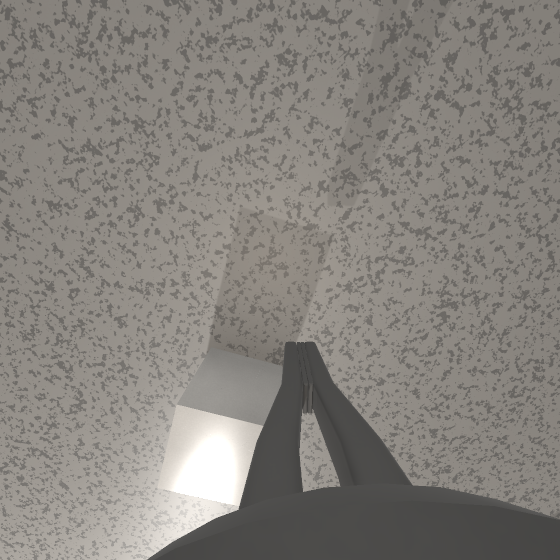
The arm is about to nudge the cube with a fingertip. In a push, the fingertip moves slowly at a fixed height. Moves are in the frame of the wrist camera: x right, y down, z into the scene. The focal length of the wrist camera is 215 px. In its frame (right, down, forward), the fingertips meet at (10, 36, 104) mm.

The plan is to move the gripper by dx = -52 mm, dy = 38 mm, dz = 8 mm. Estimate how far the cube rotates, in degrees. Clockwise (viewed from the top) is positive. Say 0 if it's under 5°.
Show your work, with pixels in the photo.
The push goes from (300, 353) to (198, 421).
In the photo, it goes mostly left.
The center of mass is at (230, 416). Projected to the push's height, it's at (222, 444).
The push's line passes above the center of mass.
Pushing left, above the center of mass, turns it counterclockwise.
Answer: -29

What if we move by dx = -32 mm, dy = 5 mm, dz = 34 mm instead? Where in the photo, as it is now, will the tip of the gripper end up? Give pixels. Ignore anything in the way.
(245, 342)

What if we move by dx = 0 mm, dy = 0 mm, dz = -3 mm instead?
(300, 355)

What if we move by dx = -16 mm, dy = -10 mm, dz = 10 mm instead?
(267, 327)

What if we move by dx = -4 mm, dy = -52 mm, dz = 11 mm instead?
(289, 249)

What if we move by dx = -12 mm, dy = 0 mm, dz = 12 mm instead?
(275, 345)
